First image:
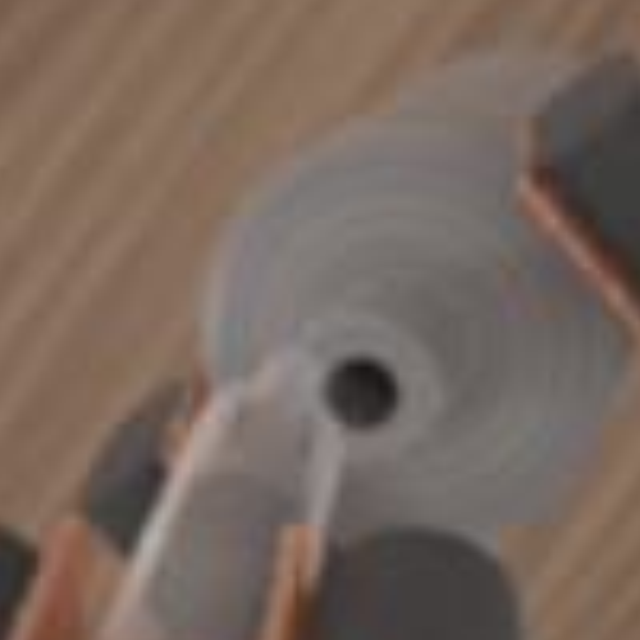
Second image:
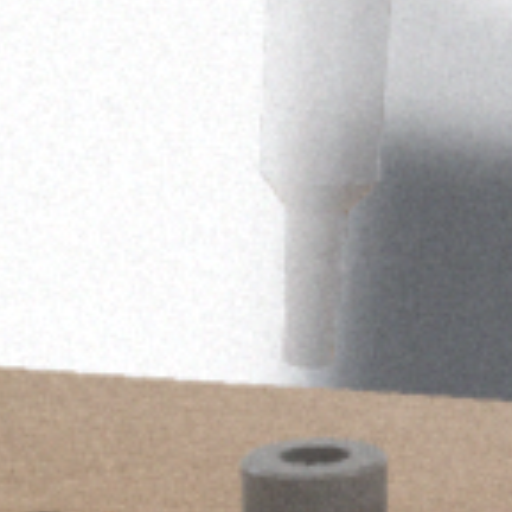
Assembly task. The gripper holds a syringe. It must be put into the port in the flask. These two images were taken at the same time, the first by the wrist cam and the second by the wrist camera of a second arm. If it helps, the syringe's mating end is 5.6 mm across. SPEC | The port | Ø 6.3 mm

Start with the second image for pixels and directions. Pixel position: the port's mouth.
(314, 455)
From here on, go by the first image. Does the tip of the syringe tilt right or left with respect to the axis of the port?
left
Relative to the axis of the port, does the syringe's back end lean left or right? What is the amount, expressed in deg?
8° right
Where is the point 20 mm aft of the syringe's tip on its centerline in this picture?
(262, 462)
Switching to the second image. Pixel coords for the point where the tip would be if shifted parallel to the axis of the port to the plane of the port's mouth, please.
(309, 440)
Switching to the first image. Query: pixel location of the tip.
(291, 377)
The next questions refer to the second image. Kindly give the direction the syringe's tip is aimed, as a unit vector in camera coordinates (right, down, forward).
[-0.09, 0.96, 0.25]
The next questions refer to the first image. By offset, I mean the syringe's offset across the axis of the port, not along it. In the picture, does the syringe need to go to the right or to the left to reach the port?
It needs to go to the right.
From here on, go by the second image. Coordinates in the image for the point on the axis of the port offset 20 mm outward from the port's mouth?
(311, 226)
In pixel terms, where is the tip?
(308, 360)
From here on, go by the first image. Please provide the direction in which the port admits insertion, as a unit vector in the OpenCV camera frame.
[0.17, -0.10, 0.98]
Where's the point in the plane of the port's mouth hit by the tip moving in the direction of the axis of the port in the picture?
(313, 354)
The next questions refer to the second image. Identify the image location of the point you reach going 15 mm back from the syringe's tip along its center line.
(317, 197)
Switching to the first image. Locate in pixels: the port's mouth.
(361, 394)
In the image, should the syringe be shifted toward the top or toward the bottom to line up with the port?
Toward the bottom
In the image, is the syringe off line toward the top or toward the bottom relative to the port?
Toward the top
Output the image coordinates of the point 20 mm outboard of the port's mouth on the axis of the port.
(303, 465)
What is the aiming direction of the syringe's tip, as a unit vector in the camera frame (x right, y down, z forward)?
[0.03, -0.15, 0.99]
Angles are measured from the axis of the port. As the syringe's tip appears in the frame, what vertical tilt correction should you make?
Tip tilted down
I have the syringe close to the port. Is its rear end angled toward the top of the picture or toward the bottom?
Bottom
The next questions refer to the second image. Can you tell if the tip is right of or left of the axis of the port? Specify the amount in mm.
0.5 mm left
